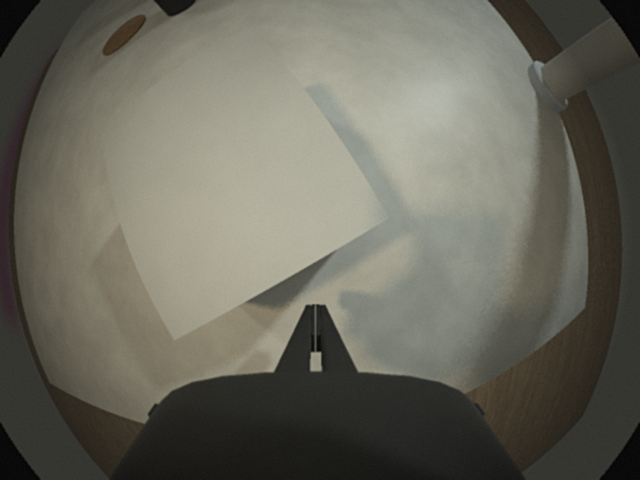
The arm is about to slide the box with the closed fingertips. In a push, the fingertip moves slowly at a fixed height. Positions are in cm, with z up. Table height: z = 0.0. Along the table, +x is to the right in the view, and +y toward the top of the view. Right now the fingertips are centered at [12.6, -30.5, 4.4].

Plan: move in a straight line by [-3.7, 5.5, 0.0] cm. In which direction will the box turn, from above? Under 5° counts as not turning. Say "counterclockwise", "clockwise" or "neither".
neither
